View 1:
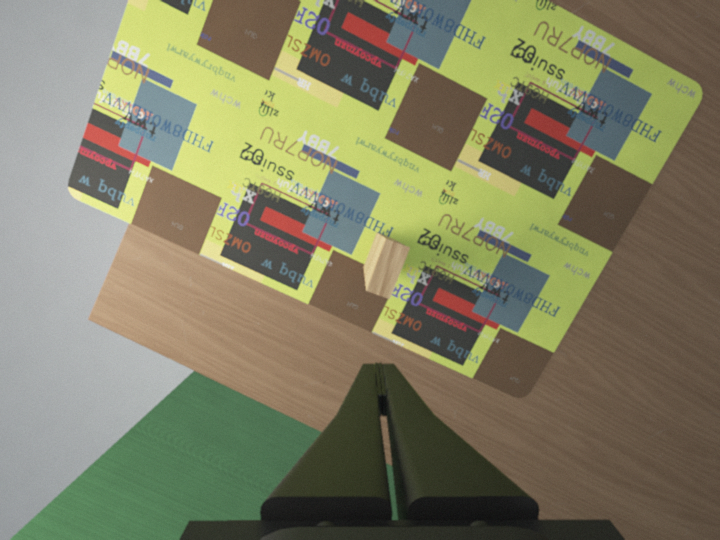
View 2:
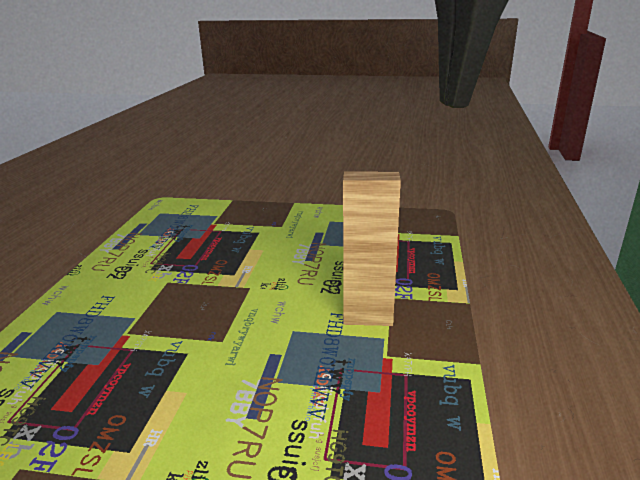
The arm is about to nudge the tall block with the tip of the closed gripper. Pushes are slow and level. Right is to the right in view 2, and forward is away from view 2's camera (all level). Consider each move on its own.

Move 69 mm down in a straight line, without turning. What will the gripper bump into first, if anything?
Nothing

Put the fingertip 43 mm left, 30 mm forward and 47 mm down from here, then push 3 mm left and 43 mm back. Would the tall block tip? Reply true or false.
true
